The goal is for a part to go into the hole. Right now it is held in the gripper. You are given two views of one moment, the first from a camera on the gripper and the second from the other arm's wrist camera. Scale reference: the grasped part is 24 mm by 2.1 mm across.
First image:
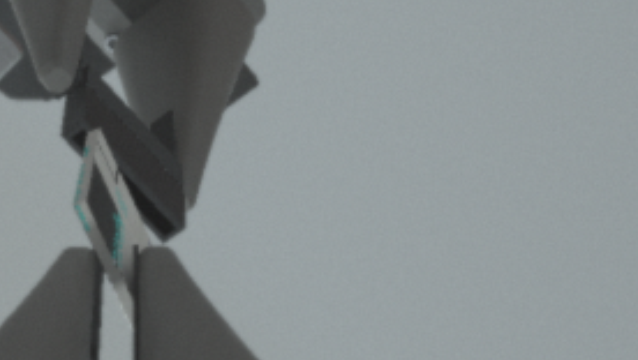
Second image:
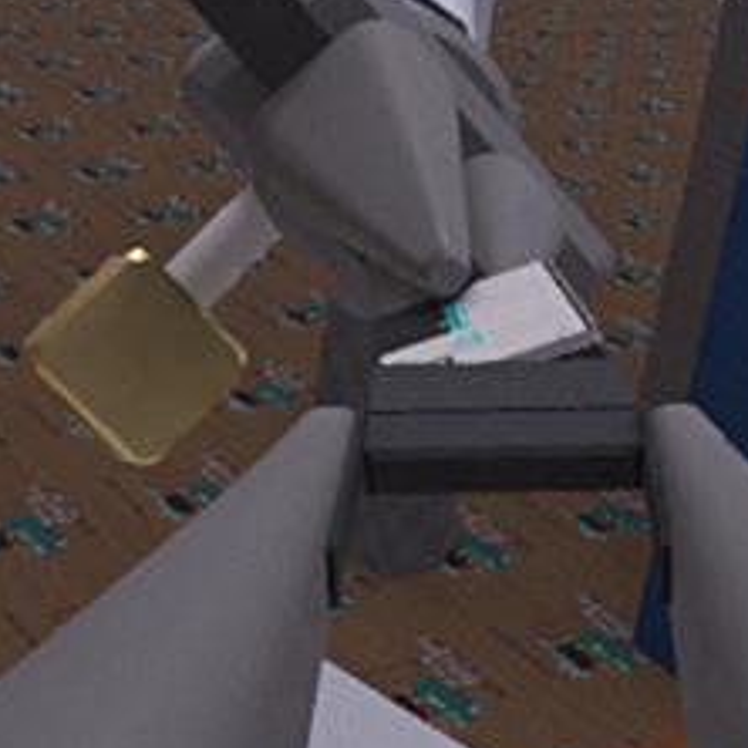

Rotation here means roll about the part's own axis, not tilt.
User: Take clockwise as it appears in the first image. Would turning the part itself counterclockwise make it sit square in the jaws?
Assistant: no
